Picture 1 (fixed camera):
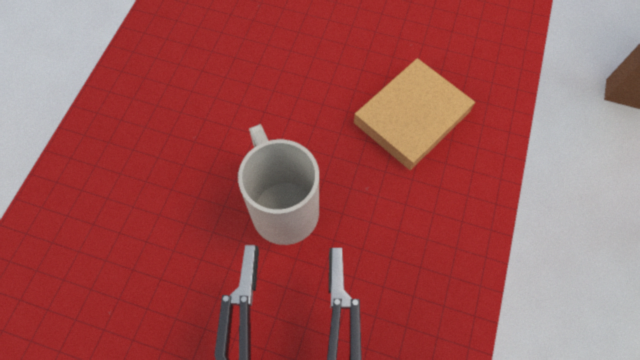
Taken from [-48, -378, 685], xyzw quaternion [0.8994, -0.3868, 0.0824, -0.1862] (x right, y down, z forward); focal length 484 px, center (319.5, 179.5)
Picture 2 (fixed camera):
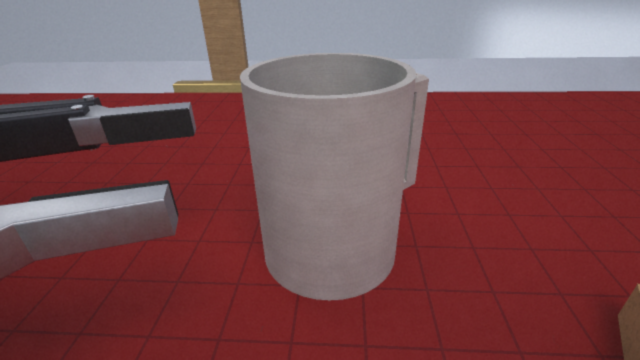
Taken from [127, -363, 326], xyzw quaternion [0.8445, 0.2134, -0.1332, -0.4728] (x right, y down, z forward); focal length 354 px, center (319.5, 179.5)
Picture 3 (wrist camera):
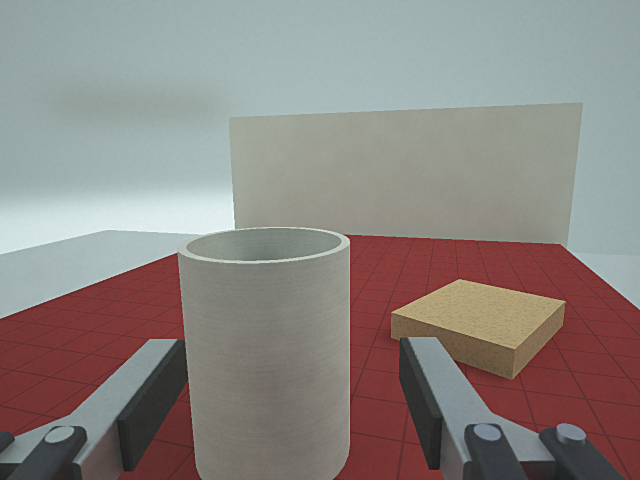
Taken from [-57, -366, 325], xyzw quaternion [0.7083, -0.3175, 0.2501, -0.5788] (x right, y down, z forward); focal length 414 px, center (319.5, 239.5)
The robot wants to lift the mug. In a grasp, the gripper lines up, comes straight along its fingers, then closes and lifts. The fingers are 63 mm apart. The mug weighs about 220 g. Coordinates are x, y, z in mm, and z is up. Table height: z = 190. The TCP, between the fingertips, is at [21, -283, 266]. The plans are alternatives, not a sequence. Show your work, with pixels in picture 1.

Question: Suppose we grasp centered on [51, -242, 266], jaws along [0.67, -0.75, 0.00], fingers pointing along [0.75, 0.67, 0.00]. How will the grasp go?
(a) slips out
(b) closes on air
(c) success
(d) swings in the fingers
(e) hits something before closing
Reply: Open fingertips: [252, 195] and [320, 197]
Their height above the table: 76 mm
Way in: a finger hits the mug at [251, 209].
Answer: e

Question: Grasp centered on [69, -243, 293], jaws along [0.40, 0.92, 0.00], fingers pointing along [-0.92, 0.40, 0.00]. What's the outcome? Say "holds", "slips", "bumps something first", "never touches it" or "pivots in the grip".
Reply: Open fingertips: [286, 142] and [312, 202]
Their height above the table: 103 mm
Way in: a finger hits the mug at [292, 142].
Answer: bumps something first
